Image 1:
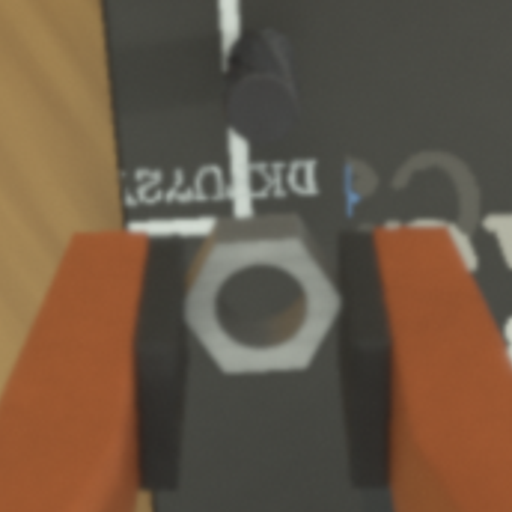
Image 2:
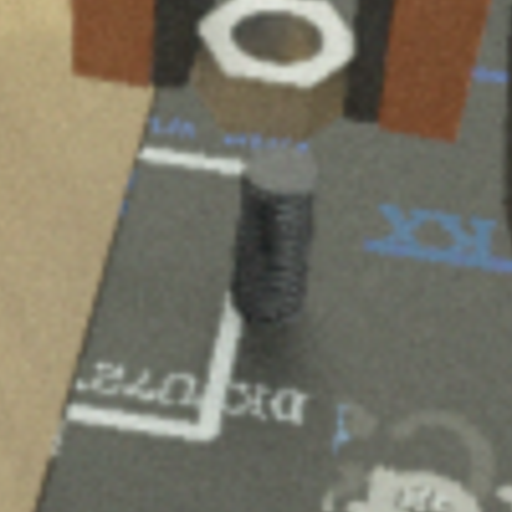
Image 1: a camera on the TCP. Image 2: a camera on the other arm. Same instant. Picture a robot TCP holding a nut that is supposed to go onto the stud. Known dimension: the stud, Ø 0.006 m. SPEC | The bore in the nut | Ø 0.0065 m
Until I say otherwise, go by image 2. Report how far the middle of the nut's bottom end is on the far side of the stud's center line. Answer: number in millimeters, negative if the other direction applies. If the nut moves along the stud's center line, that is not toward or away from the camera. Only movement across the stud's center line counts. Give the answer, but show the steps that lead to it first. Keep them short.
Image 2: leading end at [271, 97], stud at [281, 168]
Image 1: leading end at [260, 276], stud at [261, 110]
Let g be the gap along the axis, d the offset away from image 2's camera, and s the offset to the right in image 2
s ≈ -1.2 mm
In image 2 it looks 4.7 mm out along the axis: 0.78 g + 0.63 d = 4.7
In image 1 it looks 11.8 mm out along the axis: 0.31 g - 0.94 d - 0.1 s = 11.8
Solving: g = 12.7 mm, d = -8.2 mm
So: -8.2
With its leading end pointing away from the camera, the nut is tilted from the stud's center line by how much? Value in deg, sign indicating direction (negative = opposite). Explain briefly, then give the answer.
If it were straight, the nut would be seen about 53° from end-on
It's seen about 53° from end-on
Its back end leans 53 - 53 = 0°
So: 0
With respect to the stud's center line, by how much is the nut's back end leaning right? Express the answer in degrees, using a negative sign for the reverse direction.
0
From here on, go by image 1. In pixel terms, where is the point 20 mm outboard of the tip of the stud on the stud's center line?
[263, 207]
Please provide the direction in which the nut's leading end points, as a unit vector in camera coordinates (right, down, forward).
[-0.03, -0.36, 0.93]
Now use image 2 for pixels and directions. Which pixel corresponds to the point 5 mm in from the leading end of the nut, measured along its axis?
[277, 38]
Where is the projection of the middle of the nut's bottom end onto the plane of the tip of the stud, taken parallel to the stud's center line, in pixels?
[256, 239]
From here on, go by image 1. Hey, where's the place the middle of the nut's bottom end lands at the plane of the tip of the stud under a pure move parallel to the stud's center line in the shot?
[259, 210]
